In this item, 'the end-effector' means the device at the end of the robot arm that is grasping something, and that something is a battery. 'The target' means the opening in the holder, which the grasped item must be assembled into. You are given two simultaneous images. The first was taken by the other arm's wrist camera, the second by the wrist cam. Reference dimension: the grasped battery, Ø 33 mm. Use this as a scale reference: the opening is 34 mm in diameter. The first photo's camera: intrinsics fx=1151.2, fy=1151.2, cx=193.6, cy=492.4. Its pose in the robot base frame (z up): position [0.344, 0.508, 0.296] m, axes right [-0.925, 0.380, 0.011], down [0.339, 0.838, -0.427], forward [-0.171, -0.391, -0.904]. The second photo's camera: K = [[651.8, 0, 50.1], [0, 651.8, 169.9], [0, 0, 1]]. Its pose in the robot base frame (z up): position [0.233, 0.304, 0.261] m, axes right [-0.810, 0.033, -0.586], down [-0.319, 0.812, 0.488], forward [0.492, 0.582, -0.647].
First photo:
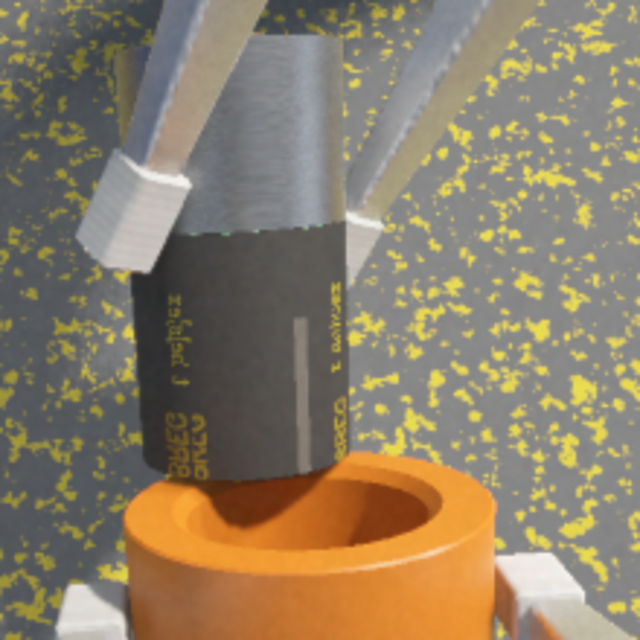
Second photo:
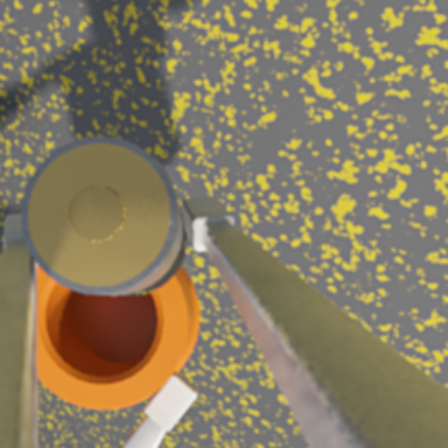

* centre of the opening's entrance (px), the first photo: [305, 502]
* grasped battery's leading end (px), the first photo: [246, 454]
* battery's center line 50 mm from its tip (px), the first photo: [231, 126]
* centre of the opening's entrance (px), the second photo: [99, 318]
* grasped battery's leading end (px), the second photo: [130, 239]
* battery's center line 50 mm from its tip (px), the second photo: [105, 219]
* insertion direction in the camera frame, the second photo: [0.26, 0.17, 0.95]
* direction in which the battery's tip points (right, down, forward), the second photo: [0.23, 0.19, 0.96]
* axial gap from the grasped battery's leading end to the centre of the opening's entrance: 0.6 mm
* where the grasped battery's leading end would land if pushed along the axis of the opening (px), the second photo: [130, 239]
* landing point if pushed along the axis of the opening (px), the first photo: [246, 458]
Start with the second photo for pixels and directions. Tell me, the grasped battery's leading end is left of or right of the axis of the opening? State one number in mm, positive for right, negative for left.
9.8
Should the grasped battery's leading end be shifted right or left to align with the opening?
left
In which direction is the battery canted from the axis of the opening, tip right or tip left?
left
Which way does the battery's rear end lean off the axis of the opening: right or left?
right
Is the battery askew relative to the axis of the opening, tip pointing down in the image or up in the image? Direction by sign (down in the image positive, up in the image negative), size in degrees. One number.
1
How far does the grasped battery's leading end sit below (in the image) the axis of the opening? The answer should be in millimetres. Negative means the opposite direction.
-22.9
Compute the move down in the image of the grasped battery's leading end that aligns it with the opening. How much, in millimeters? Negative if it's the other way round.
22.9
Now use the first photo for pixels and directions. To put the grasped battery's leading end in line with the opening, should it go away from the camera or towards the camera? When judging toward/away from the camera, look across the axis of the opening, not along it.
towards
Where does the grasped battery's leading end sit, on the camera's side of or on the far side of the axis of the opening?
far side
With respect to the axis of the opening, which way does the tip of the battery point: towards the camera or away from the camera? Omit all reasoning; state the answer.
towards
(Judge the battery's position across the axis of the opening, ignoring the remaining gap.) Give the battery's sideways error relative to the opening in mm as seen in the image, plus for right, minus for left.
-8.5 mm
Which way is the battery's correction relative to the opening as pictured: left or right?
Right
